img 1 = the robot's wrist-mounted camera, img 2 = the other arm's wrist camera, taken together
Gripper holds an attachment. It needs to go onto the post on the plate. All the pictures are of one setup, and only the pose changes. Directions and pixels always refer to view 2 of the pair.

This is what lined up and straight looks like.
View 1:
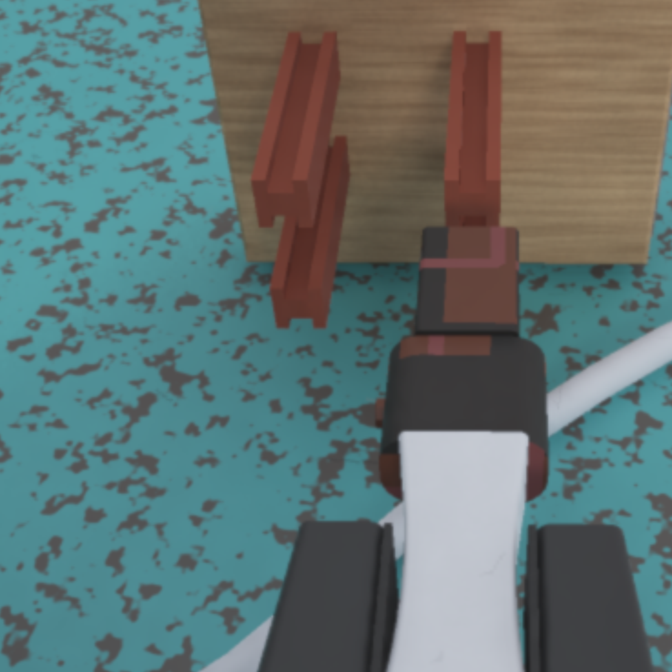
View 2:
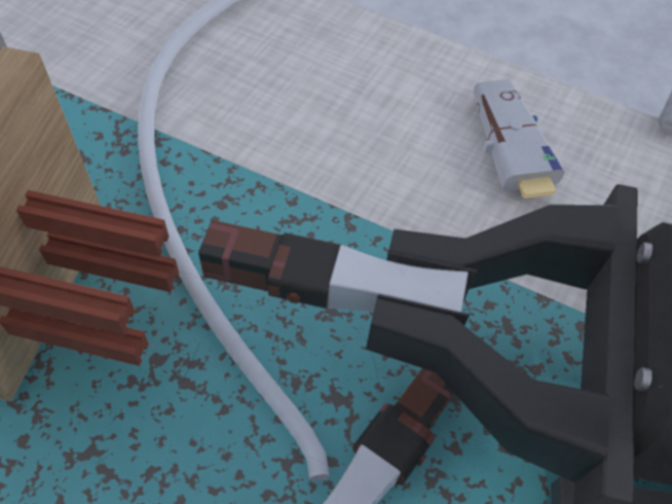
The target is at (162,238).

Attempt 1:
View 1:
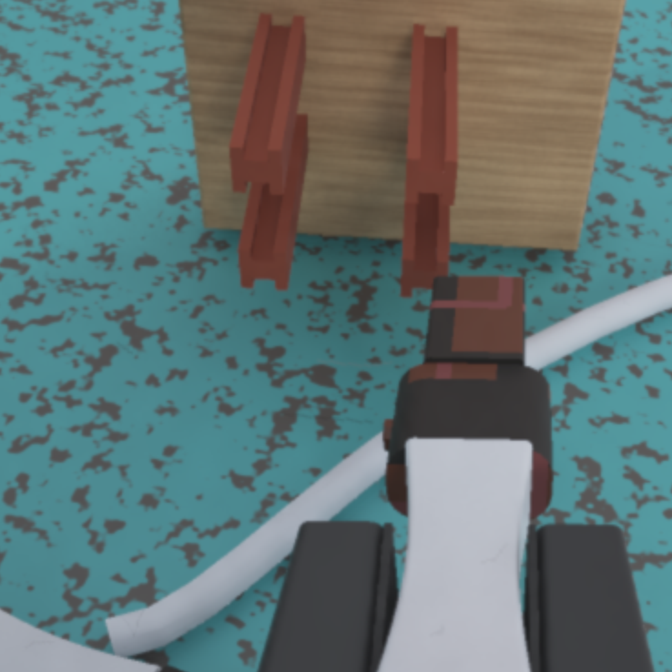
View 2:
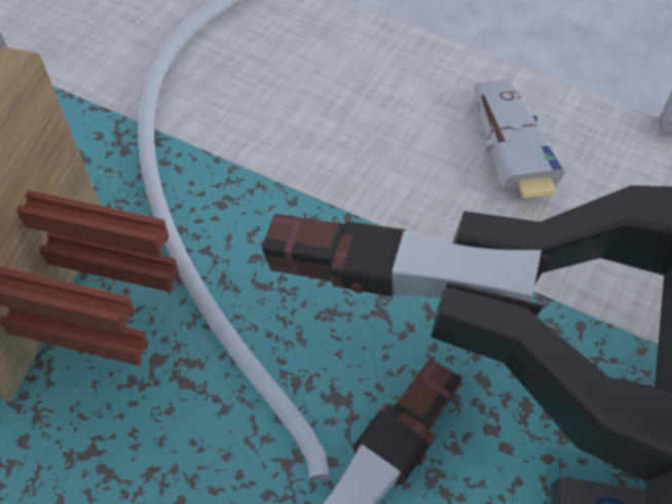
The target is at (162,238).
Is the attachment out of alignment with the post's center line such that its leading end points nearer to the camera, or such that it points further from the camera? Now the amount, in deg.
10° further
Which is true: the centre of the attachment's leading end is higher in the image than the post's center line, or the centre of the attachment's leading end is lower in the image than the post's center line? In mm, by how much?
5.2 mm higher

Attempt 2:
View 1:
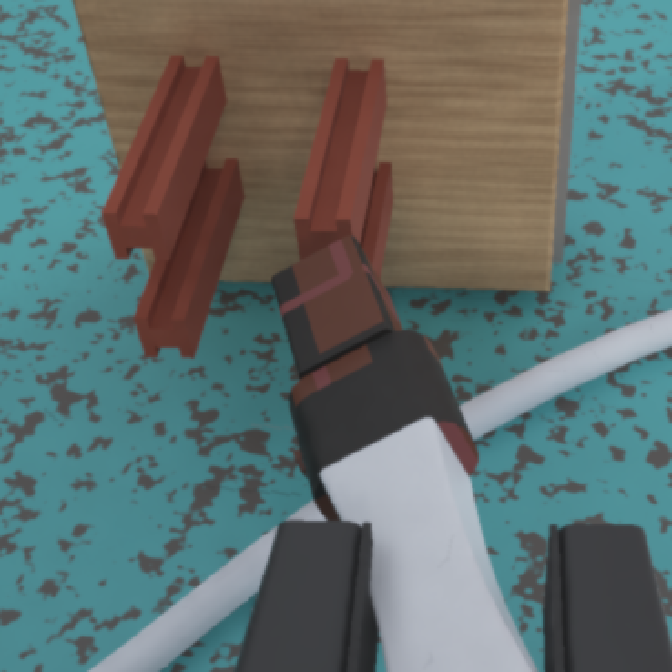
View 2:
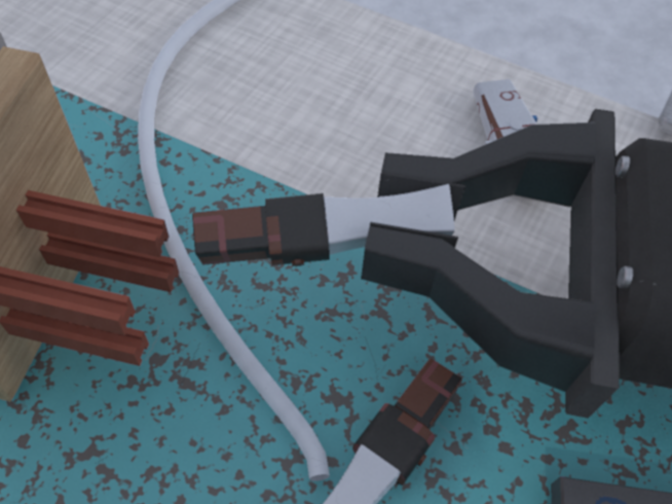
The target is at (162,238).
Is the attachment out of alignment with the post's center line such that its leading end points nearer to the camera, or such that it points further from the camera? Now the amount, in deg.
9° nearer
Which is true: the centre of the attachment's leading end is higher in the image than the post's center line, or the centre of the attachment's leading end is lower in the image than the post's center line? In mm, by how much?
1.7 mm higher

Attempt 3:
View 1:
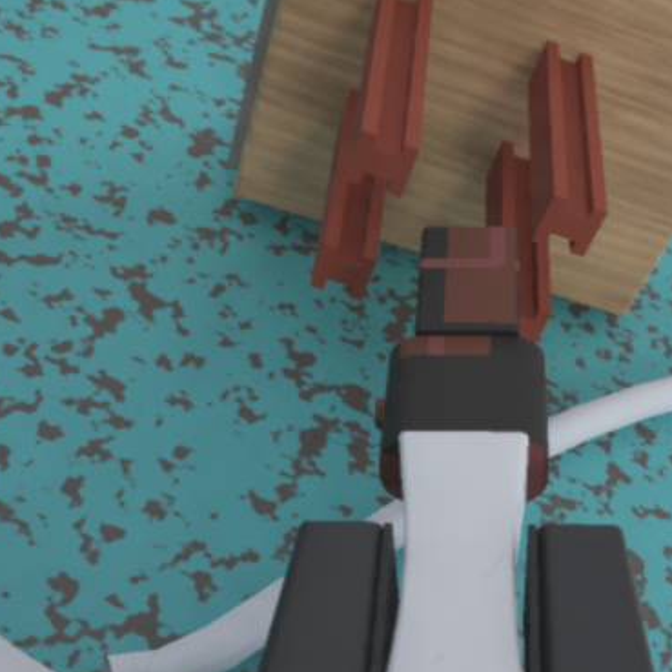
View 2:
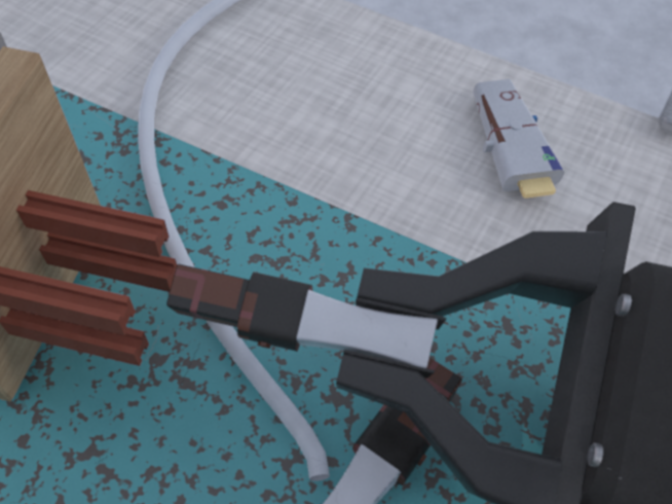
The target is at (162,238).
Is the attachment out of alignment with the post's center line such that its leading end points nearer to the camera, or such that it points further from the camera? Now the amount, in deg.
0°
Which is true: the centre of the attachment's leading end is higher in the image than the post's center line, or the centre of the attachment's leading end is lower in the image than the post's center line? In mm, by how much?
11.8 mm lower

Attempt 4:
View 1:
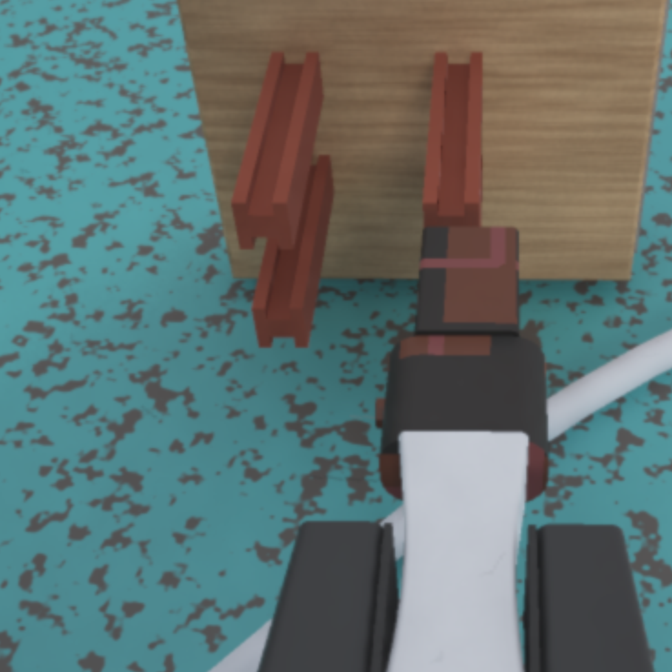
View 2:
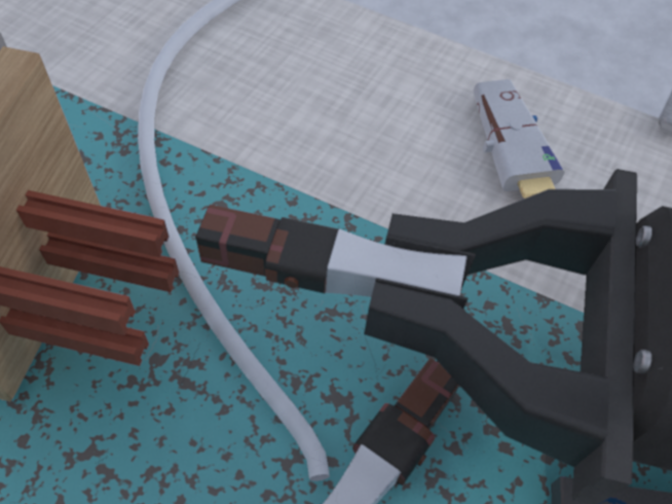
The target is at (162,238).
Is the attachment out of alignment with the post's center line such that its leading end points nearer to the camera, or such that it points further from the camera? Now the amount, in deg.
0°
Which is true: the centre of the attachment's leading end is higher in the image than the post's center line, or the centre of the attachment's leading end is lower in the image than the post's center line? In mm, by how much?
3.6 mm higher

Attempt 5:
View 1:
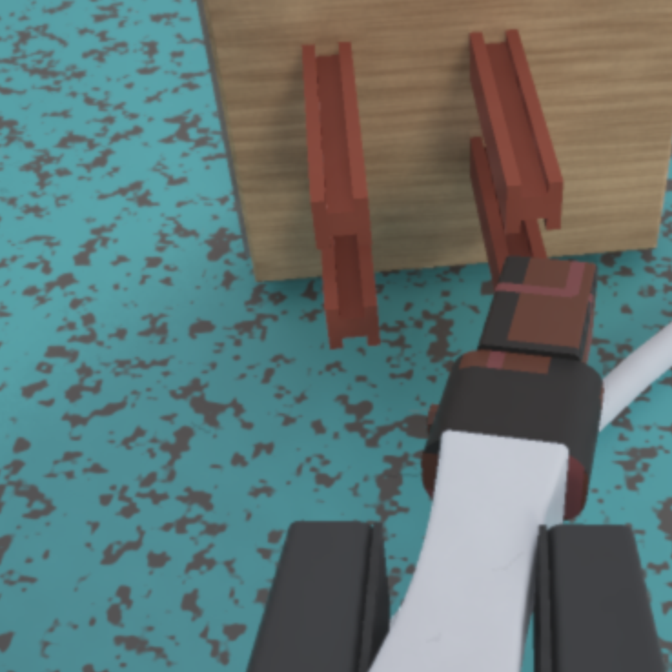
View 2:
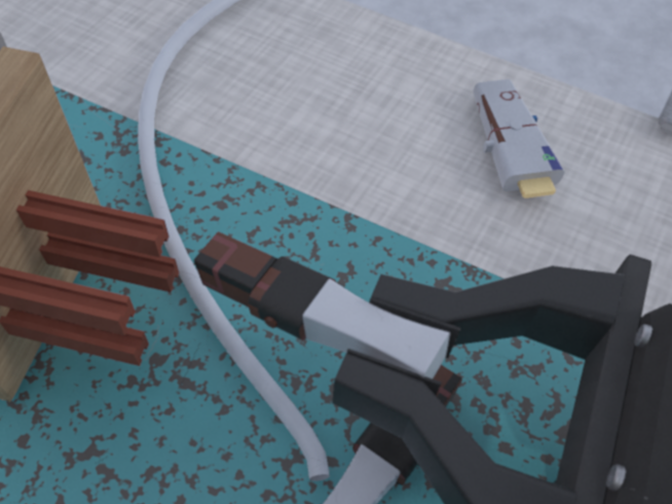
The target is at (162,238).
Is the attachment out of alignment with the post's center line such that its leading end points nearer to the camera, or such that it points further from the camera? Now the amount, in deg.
16° further
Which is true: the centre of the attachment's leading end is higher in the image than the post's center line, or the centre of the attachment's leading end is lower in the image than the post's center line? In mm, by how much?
2.3 mm lower
